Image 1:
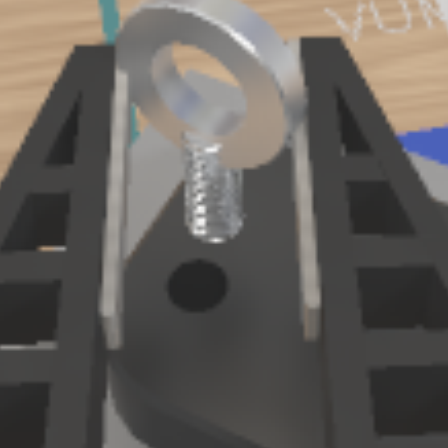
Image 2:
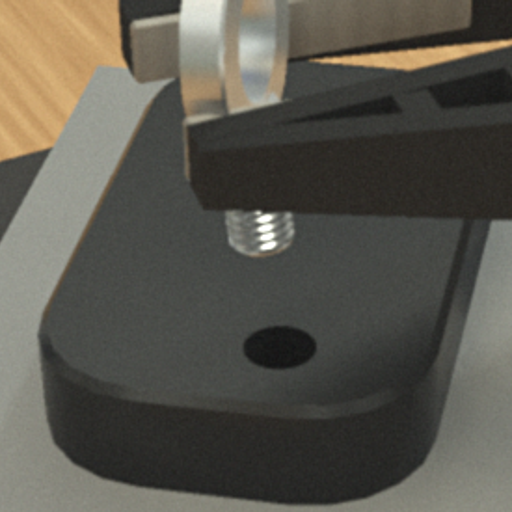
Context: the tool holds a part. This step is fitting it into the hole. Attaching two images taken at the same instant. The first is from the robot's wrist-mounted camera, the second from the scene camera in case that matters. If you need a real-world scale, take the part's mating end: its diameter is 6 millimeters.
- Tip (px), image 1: (215, 221)
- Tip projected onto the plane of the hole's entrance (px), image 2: (265, 334)
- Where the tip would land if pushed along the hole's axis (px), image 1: (218, 279)
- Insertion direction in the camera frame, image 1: [-0.01, 0.75, 0.66]
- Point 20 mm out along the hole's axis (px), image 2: (274, 158)

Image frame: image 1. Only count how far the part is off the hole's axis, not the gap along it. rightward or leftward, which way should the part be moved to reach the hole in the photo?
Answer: leftward

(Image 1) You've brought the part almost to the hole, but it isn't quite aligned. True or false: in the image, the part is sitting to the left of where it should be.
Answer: False
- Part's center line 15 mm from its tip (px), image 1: (210, 119)
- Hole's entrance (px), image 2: (279, 347)
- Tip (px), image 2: (262, 238)
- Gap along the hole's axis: 0.011 m

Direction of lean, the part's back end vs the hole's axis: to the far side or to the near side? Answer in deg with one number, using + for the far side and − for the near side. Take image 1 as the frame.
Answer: 5

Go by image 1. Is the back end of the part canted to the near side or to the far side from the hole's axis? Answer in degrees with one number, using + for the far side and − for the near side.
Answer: 5
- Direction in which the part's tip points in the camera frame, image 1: [0.00, 0.80, 0.60]
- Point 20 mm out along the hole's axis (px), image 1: (189, 171)

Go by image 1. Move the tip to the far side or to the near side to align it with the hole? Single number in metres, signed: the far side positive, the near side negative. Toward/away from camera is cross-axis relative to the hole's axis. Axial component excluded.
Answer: -0.001
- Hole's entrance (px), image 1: (197, 285)
